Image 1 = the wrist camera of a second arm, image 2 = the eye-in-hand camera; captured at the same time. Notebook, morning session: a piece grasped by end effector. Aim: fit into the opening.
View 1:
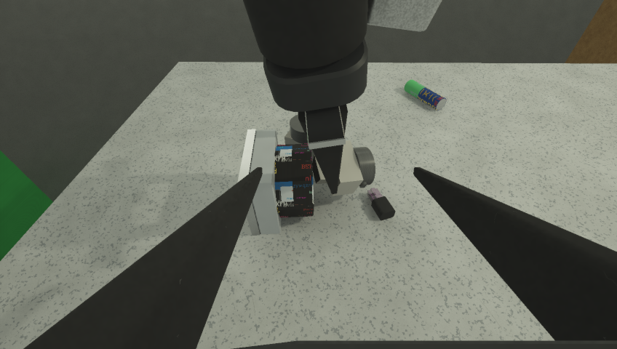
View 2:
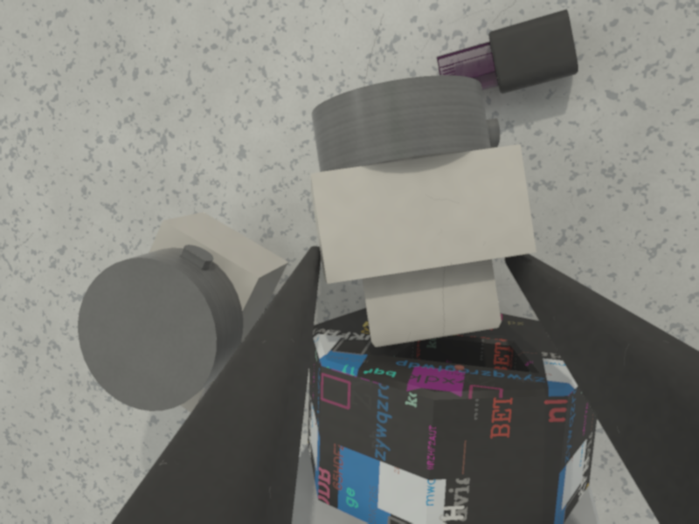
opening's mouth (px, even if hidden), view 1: (312, 177)
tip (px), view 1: (315, 170)
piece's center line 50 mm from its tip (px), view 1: (360, 166)
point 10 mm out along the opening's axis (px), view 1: (322, 177)
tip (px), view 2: (429, 332)
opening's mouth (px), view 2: (463, 349)
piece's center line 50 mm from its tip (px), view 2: (399, 127)
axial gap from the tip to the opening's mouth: 3.6 mm
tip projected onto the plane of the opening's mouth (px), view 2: (429, 347)
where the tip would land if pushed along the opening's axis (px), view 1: (311, 171)
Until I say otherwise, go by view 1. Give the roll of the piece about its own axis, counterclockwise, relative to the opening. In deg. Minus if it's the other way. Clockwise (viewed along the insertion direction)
18
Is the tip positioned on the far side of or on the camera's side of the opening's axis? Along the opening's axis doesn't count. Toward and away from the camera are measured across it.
far side
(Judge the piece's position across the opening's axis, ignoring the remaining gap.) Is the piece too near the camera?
No
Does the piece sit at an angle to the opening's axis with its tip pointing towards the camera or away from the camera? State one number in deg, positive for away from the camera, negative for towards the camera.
-15
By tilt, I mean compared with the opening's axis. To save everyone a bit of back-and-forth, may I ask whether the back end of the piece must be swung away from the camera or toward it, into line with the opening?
Toward
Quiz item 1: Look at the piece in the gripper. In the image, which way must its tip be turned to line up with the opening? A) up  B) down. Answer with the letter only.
A
